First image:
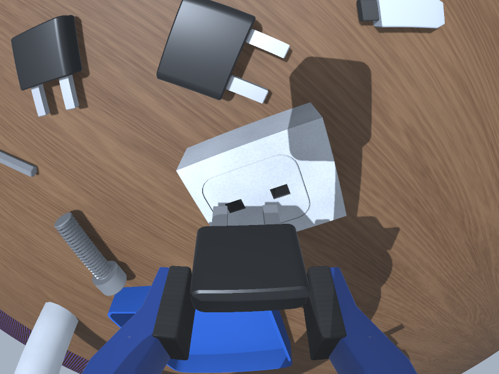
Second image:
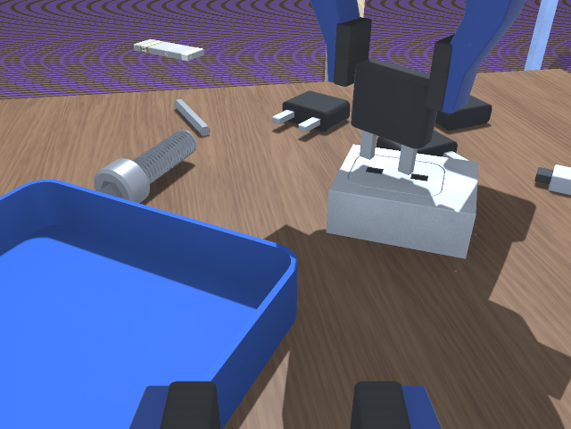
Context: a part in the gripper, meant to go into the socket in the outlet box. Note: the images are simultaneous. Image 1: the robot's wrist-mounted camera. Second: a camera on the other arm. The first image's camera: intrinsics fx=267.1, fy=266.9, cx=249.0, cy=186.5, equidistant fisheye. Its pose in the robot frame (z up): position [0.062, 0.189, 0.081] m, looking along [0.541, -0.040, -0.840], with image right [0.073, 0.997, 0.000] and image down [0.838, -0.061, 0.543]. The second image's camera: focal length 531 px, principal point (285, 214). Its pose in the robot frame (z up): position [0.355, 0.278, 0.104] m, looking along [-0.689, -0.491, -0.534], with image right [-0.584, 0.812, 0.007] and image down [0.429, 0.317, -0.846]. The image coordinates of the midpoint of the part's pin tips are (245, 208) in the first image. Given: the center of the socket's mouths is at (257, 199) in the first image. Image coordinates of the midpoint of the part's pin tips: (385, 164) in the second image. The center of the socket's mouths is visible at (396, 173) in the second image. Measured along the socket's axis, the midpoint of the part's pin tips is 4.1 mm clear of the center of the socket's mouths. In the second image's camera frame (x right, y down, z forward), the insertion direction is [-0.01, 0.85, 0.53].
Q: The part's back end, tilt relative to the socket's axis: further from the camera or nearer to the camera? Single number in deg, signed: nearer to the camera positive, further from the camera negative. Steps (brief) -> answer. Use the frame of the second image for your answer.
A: If it were straight, the part would be seen about 64° from end-on
It's seen about 59° from end-on
Its back end leans 64 - 59 = 5° nearer to the camera, so its leading end points further from the camera
Final answer: 5
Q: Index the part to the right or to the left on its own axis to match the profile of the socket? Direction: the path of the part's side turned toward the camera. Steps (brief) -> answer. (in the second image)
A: Across its leading end, its midline runs from (361, 154) to (411, 174)
Matched to the socket, that would run from (357, 159) to (414, 169)
So it's rolled about 22° to the left
Final answer: right
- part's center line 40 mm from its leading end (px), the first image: (249, 284)
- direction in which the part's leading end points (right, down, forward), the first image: [-0.05, -0.59, 0.80]
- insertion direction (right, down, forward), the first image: [0.00, -0.54, 0.84]
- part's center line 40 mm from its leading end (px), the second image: (396, 87)
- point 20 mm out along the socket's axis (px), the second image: (401, 136)
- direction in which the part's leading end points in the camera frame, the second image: [0.00, 0.80, 0.60]
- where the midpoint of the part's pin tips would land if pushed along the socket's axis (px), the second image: (384, 171)
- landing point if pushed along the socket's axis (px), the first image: (245, 202)
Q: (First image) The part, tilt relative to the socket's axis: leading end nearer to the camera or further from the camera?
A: nearer
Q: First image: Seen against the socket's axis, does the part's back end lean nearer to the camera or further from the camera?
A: further
